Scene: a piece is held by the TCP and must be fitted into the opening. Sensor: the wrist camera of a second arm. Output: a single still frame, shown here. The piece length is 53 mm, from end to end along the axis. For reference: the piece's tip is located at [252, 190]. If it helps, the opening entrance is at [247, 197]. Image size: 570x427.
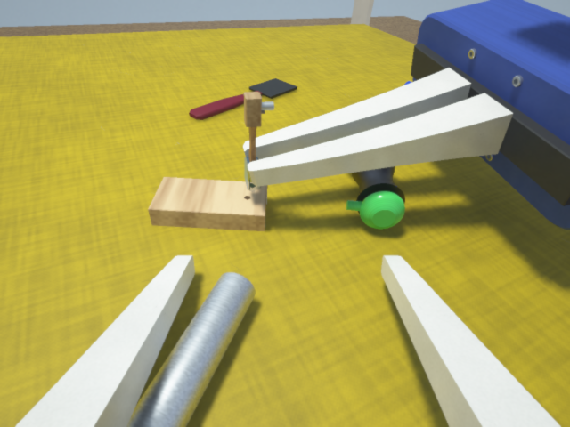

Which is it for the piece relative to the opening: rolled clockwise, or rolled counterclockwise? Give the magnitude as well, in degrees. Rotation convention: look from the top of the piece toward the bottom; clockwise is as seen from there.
Can't tell exactly from this view: somewhere between 34° clockwise and 28° counterclockwise. I'd look again from closer, or from another side.
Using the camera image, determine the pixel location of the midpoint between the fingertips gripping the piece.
[247, 164]
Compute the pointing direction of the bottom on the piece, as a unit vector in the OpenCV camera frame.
[-0.07, 0.74, 0.67]
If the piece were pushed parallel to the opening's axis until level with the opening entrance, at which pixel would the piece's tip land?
[252, 197]
